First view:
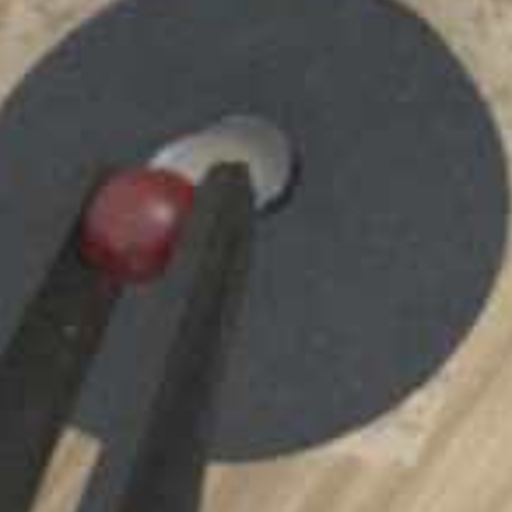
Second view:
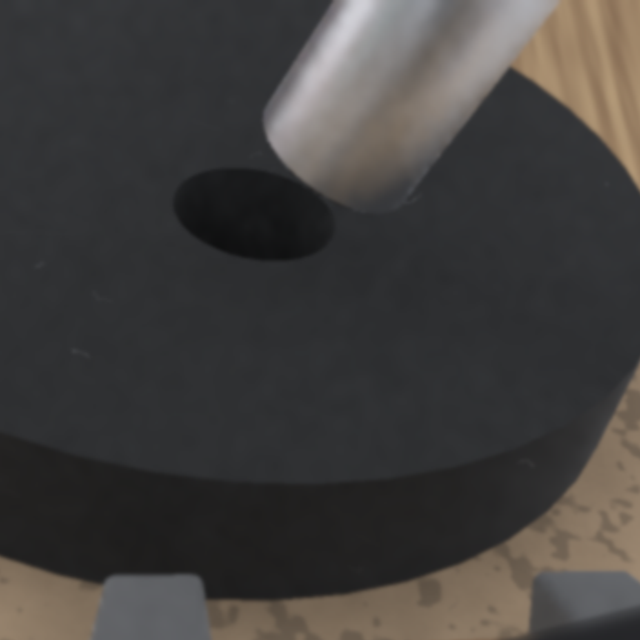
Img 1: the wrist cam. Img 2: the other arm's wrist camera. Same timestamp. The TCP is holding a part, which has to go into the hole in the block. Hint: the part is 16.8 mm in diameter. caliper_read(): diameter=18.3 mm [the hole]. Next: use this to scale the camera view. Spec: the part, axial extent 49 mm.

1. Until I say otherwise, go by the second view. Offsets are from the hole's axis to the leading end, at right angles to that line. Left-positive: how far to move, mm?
6.6 mm
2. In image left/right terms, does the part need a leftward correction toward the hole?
Yes
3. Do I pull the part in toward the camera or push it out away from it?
Push it out away from the camera, 6.4 mm.
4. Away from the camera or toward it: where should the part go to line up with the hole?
Away from it
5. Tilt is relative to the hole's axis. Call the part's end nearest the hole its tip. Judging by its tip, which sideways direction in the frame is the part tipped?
Left
